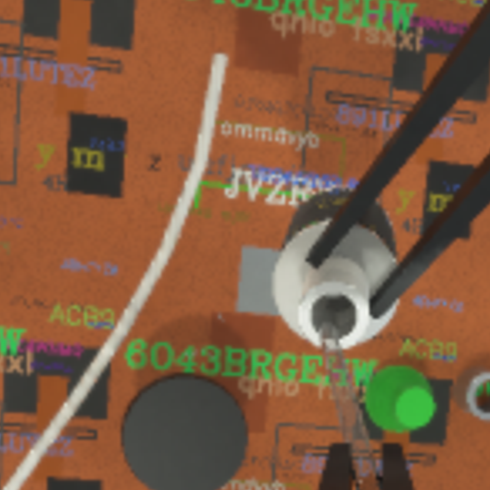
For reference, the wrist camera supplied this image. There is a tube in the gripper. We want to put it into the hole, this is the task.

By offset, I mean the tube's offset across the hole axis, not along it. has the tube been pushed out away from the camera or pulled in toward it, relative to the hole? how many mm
pushed out away from the camera, 1.8 mm

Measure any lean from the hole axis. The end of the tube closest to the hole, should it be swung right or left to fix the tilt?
It should be swung right.

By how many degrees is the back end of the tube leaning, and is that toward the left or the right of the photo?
6°, toward the right.

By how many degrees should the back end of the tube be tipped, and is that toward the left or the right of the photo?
6°, toward the left.
